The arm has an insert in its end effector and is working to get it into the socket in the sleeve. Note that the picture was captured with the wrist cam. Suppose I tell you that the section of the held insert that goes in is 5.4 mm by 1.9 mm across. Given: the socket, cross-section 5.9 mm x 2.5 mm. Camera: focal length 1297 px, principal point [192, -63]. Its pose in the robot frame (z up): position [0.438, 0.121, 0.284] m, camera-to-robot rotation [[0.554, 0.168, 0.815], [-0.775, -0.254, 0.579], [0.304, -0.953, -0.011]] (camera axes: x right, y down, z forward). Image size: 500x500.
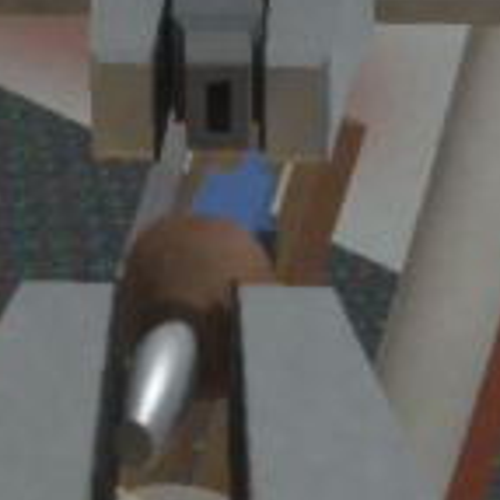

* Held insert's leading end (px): [256, 175]
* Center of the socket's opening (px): [218, 107]
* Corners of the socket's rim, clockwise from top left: [206, 81], [230, 81], [230, 133], [207, 133]
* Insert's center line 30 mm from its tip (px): [172, 359]
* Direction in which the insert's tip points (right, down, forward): [0.25, -0.29, 0.92]
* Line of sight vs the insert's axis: 30.1°
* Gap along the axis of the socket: 10.5 mm
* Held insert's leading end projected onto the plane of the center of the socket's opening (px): [252, 126]
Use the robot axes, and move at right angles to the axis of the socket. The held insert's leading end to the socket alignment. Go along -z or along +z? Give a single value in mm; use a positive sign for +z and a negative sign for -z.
0.9
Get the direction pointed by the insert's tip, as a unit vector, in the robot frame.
[0.84, 0.41, 0.35]
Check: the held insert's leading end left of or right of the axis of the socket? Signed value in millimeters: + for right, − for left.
3.3
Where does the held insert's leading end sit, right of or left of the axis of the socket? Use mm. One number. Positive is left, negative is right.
-3.3
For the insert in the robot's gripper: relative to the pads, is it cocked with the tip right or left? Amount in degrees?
Right, 14.3°
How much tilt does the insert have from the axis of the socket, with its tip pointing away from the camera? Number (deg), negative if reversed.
1.1
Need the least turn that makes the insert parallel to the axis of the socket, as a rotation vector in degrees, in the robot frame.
[-6, 1, 13]
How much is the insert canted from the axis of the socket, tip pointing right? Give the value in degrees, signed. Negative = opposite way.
14.3
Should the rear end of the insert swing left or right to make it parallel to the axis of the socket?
Right
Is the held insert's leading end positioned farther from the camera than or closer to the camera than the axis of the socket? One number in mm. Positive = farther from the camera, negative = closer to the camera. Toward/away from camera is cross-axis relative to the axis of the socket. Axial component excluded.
2.4
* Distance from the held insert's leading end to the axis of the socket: 4.1 mm
